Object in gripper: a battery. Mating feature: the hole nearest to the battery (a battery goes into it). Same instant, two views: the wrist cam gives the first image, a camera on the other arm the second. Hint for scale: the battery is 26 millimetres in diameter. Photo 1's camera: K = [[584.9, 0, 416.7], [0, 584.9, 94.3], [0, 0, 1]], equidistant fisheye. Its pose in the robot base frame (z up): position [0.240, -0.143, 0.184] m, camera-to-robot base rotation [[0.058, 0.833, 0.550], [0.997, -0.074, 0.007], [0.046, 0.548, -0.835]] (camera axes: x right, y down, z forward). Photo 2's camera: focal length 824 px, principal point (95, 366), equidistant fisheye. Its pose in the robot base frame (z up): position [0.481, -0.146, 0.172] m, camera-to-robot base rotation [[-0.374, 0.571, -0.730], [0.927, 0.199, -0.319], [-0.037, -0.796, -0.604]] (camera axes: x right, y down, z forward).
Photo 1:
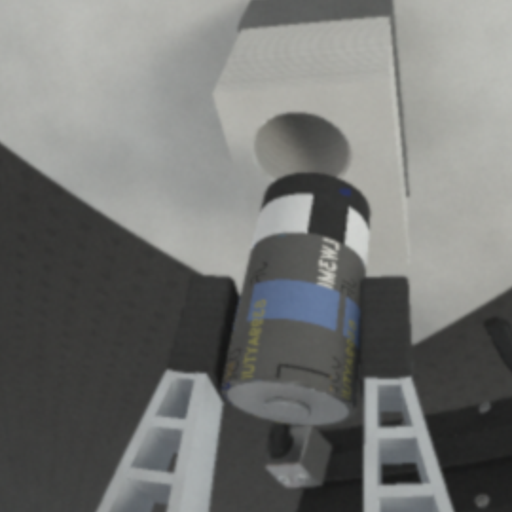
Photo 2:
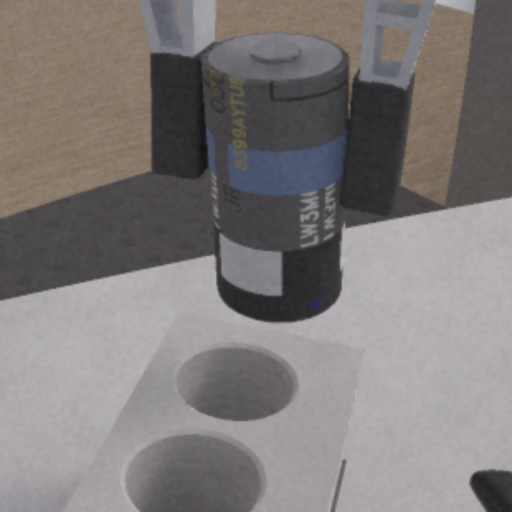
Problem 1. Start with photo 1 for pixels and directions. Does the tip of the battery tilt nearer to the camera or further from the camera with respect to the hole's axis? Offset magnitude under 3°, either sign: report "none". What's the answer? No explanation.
Nearer
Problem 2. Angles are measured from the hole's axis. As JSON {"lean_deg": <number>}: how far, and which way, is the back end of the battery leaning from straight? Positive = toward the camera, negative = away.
{"lean_deg": -6.9}
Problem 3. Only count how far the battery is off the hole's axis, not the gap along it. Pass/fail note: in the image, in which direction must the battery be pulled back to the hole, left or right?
Left
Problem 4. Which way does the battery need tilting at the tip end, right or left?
Left
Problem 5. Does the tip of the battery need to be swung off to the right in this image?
No.
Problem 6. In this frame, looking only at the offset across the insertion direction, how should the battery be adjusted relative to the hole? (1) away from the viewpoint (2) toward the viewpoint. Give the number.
1
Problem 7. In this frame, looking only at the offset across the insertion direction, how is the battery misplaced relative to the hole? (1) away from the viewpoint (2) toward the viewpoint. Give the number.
2
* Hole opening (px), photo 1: (300, 153)
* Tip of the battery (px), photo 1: (316, 207)
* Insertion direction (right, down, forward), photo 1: [-0.05, -0.55, 0.84]
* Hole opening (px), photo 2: (235, 379)
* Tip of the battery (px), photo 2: (279, 284)
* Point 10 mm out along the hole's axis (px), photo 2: (238, 342)
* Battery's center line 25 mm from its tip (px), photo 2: (278, 178)
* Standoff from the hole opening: 24.6 mm
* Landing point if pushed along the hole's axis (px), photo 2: (269, 378)
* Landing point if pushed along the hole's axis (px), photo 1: (324, 144)
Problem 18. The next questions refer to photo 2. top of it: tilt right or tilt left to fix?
right
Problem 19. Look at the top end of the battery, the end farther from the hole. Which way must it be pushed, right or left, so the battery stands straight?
Right
